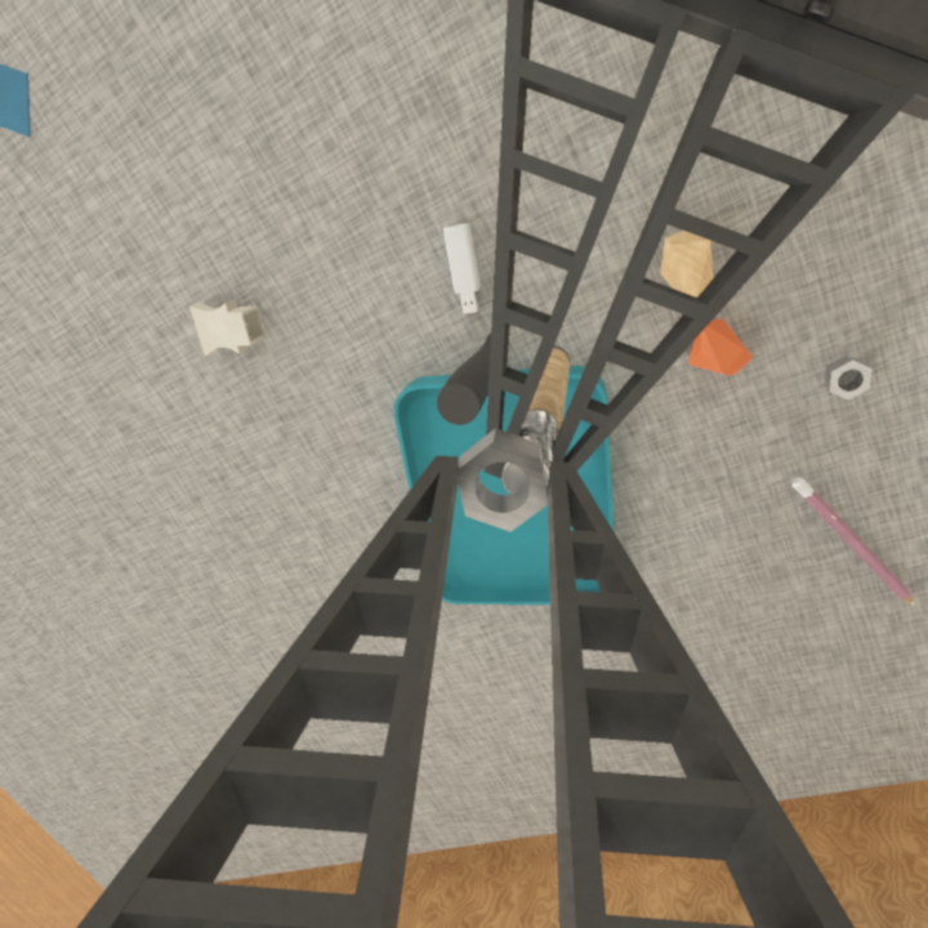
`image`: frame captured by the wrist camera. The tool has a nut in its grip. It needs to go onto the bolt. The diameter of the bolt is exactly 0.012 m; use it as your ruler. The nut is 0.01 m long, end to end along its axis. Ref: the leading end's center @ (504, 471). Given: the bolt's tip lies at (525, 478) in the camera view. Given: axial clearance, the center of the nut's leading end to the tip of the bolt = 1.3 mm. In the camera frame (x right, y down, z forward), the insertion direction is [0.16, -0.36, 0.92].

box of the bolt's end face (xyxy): [501, 455, 549, 499]
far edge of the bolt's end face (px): (519, 498)
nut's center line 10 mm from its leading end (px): (502, 487)
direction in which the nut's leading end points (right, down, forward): [0.08, -0.35, 0.93]
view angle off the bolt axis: 23°
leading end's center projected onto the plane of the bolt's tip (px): (504, 469)
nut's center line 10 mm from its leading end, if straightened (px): (498, 487)
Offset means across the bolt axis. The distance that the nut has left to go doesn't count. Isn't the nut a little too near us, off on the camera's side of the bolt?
Yes
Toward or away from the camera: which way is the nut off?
Toward the camera
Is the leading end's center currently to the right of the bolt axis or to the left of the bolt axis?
left
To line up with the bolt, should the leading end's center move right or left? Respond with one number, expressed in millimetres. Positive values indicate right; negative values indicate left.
5.4
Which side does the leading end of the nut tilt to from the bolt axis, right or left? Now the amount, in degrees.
left, 4°
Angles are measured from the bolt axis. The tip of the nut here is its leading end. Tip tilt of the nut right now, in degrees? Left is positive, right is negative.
+4°
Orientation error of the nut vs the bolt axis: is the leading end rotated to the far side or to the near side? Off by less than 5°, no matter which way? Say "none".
none
